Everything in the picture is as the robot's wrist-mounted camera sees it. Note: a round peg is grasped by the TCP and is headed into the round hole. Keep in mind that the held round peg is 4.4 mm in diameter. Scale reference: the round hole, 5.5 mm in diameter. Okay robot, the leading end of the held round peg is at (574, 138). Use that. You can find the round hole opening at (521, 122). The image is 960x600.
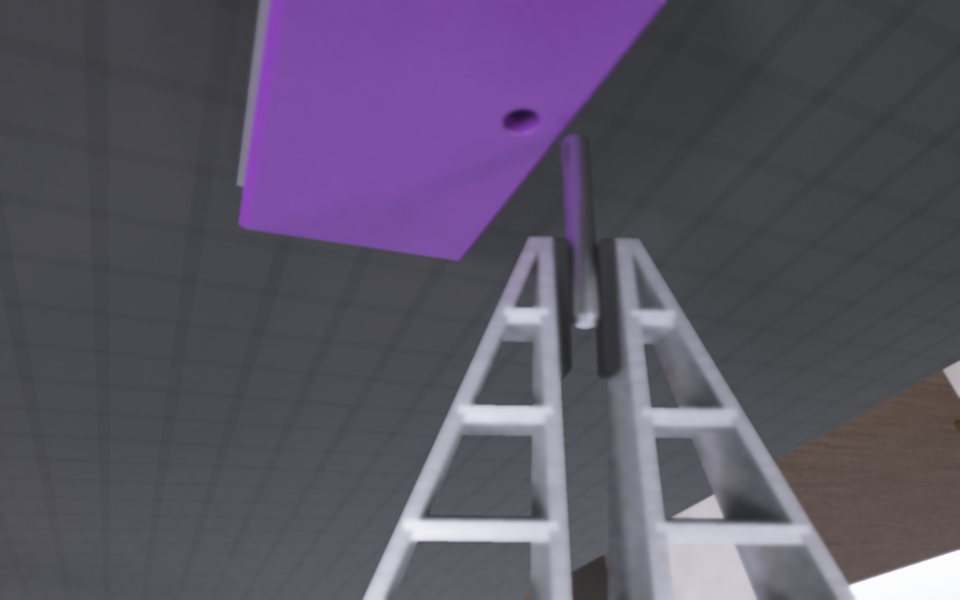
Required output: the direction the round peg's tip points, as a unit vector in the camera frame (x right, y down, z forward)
[0.01, -0.91, 0.40]
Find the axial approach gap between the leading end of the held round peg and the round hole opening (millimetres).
1.3
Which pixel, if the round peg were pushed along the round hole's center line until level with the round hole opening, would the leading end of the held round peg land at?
(573, 132)
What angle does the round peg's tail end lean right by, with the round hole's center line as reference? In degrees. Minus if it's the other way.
-3
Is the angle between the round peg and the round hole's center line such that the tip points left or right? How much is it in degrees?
3° right
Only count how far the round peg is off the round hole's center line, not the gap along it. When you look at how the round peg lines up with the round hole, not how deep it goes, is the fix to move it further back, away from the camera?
No
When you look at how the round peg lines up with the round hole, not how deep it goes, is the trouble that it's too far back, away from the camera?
Yes
